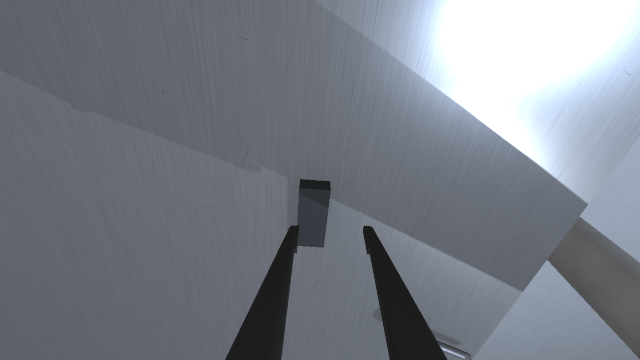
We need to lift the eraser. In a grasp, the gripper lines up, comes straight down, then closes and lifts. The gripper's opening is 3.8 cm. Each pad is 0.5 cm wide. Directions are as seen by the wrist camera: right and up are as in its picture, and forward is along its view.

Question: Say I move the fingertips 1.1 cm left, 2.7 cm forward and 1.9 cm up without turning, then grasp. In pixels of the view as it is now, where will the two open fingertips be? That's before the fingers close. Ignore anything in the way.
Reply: (287, 192) and (341, 193)

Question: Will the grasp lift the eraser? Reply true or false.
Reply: true

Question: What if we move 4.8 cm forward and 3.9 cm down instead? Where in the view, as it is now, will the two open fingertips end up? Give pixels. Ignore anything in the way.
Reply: (304, 266) and (352, 266)

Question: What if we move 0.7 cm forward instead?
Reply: (300, 225) and (361, 226)
